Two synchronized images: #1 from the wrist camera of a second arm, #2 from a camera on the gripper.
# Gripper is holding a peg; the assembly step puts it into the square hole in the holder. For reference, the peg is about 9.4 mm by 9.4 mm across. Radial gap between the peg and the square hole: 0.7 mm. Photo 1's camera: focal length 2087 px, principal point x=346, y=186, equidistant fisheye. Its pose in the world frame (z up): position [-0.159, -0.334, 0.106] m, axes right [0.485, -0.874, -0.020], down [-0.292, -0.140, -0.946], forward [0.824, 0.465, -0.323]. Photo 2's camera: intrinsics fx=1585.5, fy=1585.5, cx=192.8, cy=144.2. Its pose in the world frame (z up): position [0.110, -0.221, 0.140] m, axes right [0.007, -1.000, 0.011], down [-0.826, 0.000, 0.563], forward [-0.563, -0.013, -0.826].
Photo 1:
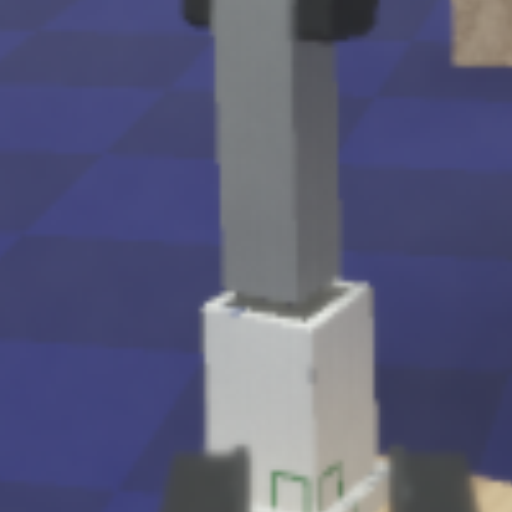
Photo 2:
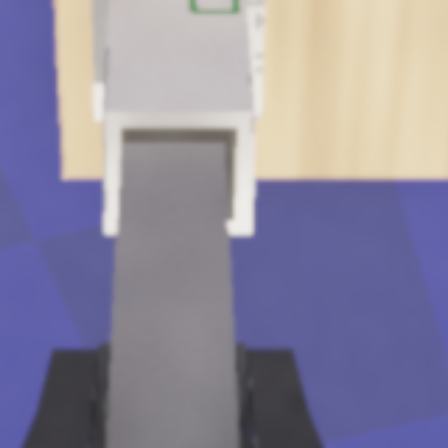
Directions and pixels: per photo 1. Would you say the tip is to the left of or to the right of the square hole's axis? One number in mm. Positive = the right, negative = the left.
-0.5

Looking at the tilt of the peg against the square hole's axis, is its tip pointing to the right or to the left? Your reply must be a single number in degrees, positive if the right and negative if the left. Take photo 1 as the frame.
0

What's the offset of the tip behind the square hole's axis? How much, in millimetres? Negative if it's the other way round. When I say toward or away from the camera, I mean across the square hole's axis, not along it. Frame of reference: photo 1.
+0.2

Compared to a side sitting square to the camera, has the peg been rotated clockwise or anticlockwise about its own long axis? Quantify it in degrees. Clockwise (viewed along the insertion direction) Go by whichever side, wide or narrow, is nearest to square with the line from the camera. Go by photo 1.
Unclear from this view: somewhere between 44 deg clockwise and 15 deg clockwise. A closer look or another angle would help.
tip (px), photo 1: x=282, y=285
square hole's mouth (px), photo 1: x=288, y=296
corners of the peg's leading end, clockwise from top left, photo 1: x=224, y=292, x=268, y=265, x=340, y=278, x=298, y=307
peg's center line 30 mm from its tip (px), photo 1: x=274, y=22
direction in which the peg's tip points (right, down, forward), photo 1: [0.02, 0.95, 0.32]
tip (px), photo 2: x=172, y=183
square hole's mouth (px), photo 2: x=178, y=174
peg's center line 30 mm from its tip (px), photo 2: x=172, y=410
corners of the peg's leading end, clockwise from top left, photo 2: x=120, y=141, x=224, y=141, x=222, y=224, x=122, y=224
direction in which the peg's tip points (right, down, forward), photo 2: [-0.01, -0.56, 0.83]
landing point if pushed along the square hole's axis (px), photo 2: x=172, y=175
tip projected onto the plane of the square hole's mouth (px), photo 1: x=283, y=296
